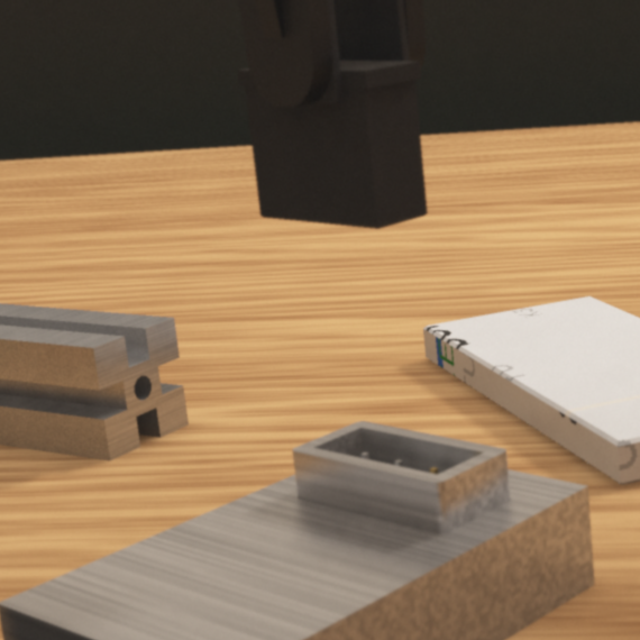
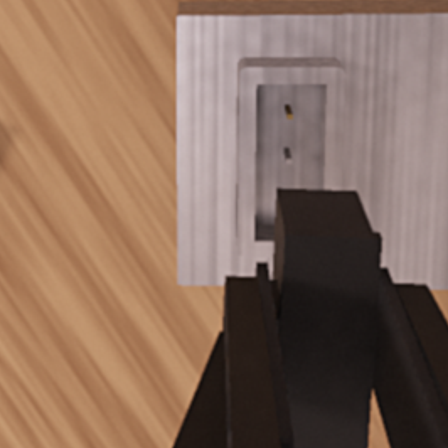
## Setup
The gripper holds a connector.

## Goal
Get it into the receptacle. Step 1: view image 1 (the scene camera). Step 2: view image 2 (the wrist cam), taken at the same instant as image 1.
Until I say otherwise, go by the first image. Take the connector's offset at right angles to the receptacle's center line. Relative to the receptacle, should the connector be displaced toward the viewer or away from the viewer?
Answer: Toward the viewer
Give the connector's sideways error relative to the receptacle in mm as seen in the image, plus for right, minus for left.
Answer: -3.8 mm
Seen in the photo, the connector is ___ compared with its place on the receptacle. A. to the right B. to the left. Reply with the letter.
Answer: B
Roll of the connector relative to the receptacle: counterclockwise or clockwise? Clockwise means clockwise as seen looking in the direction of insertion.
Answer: clockwise
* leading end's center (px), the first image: (342, 216)
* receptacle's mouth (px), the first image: (397, 449)
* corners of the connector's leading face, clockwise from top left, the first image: (260, 218), (310, 205), (427, 215), (378, 229)
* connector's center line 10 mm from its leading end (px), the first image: (334, 136)
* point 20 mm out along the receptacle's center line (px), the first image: (382, 296)
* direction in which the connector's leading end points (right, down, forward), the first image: [0.08, 0.96, 0.26]
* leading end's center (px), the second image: (311, 280)
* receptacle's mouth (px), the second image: (289, 164)
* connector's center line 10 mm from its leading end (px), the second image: (319, 314)
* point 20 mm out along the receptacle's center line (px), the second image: (301, 210)
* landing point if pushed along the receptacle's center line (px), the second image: (292, 200)
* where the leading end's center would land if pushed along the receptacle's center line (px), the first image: (366, 445)
